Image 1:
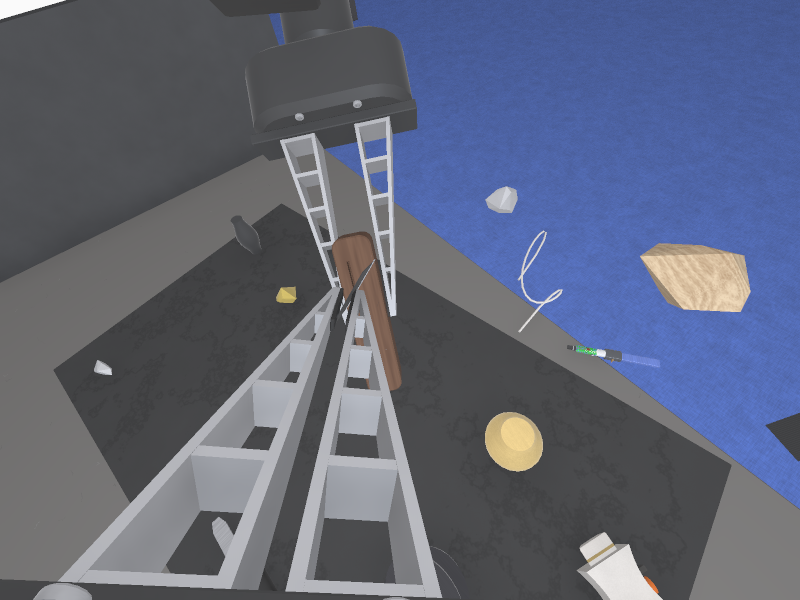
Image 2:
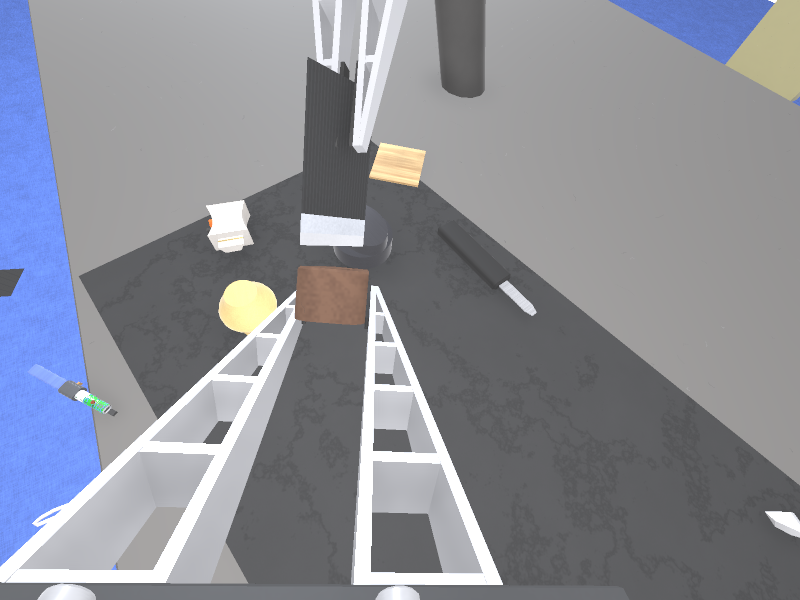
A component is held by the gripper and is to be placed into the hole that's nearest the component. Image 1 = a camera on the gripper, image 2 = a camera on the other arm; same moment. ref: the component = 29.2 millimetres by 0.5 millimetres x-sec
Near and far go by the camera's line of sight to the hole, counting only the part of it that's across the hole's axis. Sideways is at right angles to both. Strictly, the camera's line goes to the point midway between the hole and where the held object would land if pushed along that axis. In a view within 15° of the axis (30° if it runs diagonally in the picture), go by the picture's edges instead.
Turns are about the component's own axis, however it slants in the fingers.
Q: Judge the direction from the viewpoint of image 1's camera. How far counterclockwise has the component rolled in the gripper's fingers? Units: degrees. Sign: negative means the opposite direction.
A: -23.6
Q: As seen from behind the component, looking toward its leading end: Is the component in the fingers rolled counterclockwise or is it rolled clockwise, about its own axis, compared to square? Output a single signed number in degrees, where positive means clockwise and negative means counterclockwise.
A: 23.6
